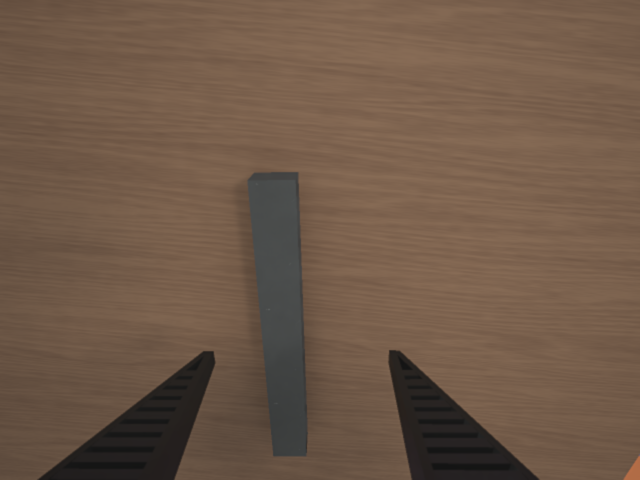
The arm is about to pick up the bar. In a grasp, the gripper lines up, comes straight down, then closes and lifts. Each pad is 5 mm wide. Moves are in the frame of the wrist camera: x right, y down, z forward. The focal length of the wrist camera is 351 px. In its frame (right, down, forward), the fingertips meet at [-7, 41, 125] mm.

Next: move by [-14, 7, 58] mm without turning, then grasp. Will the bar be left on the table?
No

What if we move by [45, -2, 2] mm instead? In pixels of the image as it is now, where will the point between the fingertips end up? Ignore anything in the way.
[425, 348]

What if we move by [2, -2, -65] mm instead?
[293, 470]

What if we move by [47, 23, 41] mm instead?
[404, 375]

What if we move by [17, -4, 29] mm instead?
[342, 325]
